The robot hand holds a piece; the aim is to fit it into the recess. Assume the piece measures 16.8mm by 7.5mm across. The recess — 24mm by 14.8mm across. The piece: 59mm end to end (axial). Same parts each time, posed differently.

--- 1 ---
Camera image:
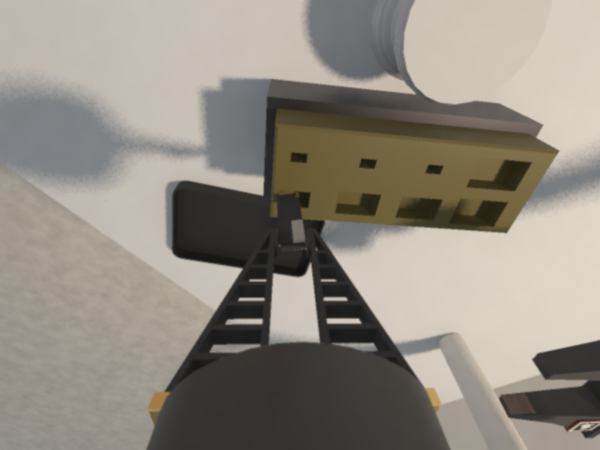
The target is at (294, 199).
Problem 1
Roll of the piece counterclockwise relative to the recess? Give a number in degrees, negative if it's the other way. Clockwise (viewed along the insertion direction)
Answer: 12
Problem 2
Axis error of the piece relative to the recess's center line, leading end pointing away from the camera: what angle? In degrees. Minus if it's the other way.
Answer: 0
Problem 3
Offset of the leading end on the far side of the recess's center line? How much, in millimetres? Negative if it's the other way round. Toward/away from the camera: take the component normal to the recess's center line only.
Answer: -2
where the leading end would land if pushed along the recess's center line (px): (288, 197)

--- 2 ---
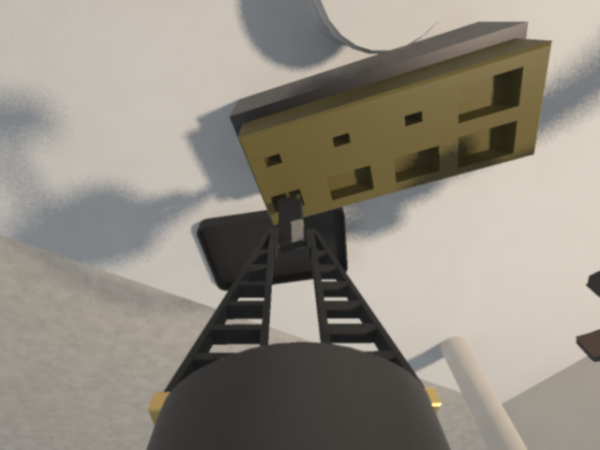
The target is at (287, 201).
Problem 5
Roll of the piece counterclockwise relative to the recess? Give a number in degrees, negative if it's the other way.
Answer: 0
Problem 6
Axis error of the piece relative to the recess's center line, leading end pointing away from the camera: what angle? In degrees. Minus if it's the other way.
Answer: 0
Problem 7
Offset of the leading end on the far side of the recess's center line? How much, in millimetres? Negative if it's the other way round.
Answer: -1
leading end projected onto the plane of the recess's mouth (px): (290, 200)

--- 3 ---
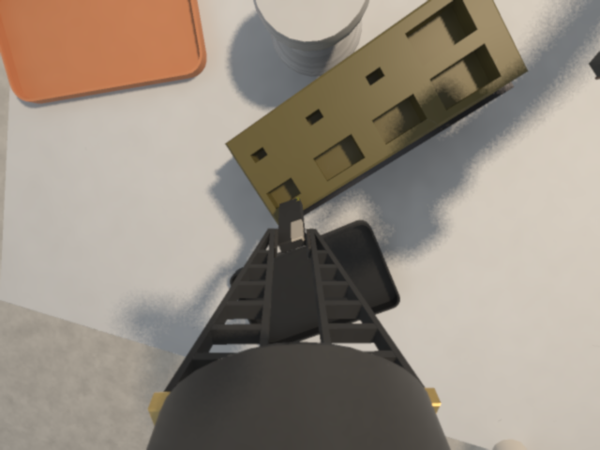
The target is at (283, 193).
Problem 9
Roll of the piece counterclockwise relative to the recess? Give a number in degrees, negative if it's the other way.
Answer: -13
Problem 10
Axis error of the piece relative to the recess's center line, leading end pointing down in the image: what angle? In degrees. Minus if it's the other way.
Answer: -18
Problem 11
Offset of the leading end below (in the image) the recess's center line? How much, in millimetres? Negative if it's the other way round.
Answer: 8
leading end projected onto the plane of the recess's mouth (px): (291, 203)

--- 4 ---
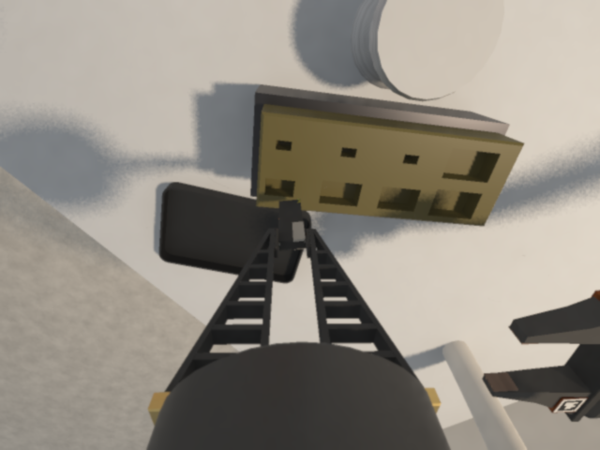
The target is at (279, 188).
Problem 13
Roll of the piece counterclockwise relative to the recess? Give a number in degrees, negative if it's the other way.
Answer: 12
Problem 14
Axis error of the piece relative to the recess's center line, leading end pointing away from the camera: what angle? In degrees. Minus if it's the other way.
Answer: 0
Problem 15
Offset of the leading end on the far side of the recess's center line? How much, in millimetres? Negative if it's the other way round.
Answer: 7
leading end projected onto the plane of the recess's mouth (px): (289, 195)

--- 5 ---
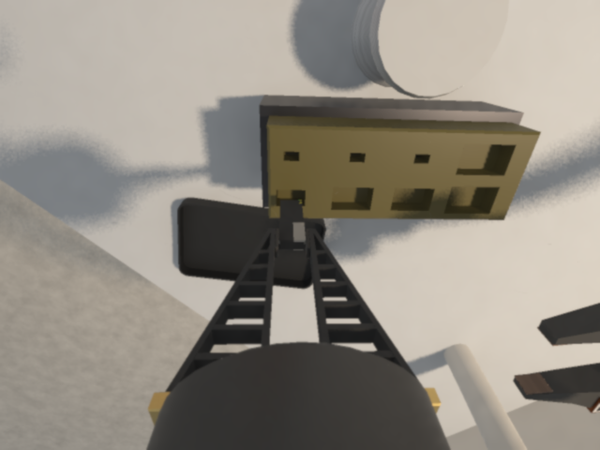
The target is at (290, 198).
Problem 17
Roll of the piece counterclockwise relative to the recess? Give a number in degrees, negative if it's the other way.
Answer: 0
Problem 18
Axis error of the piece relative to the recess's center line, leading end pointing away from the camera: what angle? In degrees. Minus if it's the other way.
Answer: 0
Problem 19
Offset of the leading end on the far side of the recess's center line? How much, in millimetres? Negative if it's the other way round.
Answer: 0
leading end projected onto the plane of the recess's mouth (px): (290, 198)

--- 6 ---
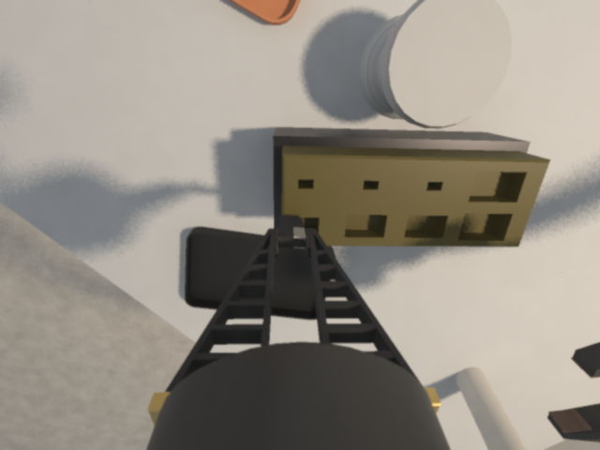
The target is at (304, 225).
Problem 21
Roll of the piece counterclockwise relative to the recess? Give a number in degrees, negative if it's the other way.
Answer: -2
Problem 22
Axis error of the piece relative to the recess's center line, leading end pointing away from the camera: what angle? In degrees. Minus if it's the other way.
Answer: 9
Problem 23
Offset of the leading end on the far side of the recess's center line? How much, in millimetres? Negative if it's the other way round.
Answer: -7
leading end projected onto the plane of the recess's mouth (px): (290, 219)

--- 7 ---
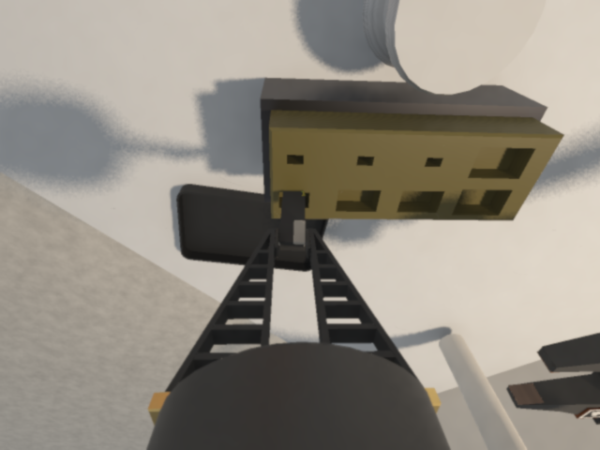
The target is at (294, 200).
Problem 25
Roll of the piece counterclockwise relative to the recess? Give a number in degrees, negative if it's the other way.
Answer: 0
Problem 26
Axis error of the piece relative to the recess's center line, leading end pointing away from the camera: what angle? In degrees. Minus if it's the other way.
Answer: -1
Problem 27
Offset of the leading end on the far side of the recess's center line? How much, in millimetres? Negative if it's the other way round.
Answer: -6
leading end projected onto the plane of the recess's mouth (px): (293, 194)
